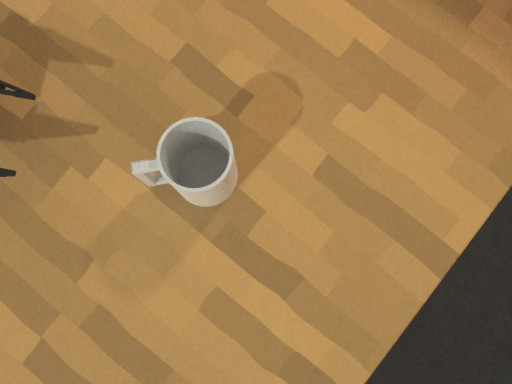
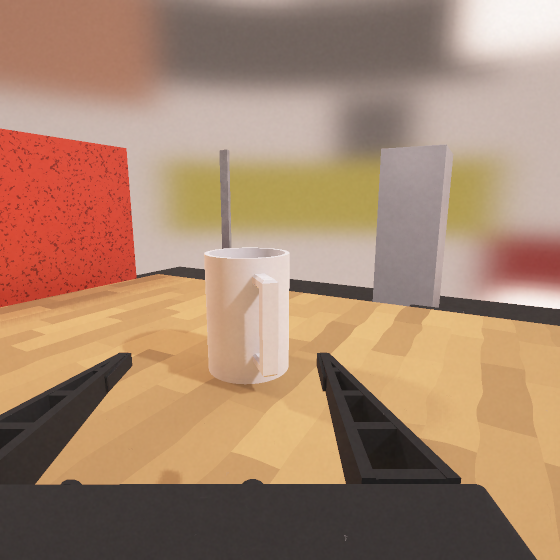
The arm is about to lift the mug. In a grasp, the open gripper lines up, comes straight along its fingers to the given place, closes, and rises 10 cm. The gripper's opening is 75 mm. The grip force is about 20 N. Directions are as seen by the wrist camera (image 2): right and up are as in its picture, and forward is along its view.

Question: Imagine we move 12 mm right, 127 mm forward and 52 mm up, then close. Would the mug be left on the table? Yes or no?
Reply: Yes
